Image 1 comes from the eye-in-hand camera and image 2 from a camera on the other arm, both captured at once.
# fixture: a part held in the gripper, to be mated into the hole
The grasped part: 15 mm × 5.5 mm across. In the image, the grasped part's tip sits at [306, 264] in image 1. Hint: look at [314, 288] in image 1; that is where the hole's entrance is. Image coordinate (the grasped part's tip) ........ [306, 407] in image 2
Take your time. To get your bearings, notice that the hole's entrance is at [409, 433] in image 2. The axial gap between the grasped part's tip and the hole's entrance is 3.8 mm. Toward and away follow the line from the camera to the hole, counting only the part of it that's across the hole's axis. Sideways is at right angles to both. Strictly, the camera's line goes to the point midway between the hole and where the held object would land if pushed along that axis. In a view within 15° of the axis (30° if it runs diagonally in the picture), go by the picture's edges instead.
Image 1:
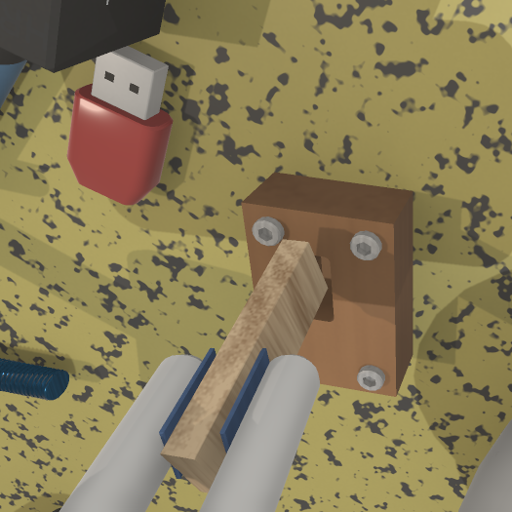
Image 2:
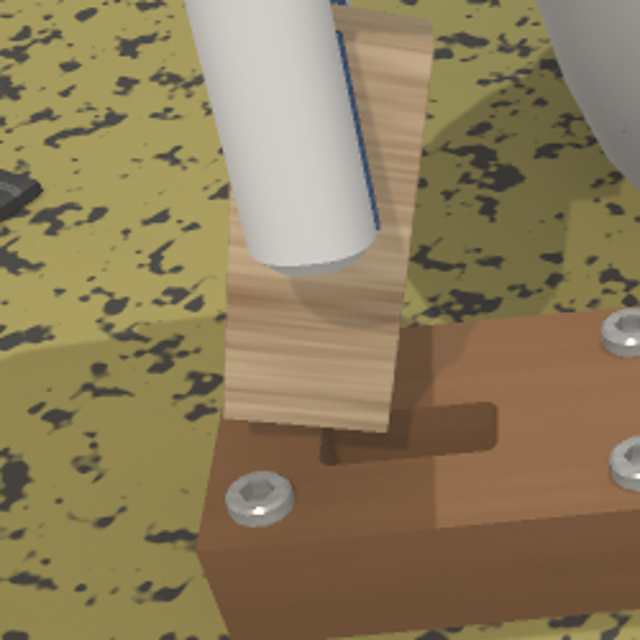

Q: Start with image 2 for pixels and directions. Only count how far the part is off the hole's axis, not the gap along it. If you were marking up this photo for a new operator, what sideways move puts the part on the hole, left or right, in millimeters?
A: Right, 8.7 mm
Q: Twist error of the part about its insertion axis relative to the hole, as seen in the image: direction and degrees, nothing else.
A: counterclockwise 4°
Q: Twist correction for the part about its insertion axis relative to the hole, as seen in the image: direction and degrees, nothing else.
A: clockwise 4°
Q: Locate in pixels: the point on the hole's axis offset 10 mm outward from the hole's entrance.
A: [388, 349]
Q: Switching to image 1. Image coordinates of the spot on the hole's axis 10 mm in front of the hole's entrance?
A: [292, 321]
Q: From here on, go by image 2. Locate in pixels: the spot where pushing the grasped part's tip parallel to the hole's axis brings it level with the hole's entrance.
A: [316, 438]
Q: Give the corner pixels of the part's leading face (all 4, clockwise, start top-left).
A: [225, 381], [386, 396], [387, 432], [223, 418]
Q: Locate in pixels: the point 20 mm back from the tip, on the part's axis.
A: [320, 227]
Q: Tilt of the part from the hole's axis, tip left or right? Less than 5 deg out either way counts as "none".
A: Left
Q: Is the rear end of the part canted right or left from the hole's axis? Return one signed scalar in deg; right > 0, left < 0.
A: +16
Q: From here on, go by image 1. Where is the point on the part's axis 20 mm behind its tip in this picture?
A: [257, 358]
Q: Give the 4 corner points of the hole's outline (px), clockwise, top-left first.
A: [294, 252], [329, 257], [334, 322], [301, 317]
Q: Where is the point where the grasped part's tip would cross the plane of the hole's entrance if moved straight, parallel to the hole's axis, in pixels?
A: [314, 253]
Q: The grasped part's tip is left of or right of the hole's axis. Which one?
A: Left
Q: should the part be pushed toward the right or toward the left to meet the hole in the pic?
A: toward the right
